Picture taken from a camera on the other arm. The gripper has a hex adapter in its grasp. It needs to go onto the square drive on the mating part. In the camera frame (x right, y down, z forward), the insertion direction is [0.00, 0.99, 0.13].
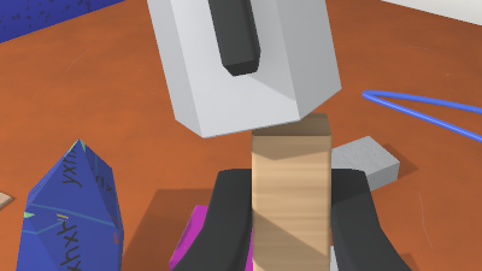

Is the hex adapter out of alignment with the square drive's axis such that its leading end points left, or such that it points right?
right
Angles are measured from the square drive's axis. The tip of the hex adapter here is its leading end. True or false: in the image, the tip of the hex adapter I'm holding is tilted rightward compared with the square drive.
True
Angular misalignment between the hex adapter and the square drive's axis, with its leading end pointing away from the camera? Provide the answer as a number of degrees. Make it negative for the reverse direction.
0
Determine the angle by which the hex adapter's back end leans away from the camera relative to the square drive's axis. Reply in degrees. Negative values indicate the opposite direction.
0
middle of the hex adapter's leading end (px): (258, 105)
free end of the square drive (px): (291, 123)
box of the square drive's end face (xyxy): [250, 112, 332, 136]
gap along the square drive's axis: 3.2 mm
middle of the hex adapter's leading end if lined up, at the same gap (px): (291, 105)
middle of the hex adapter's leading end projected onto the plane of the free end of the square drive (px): (258, 124)
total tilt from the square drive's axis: 11°
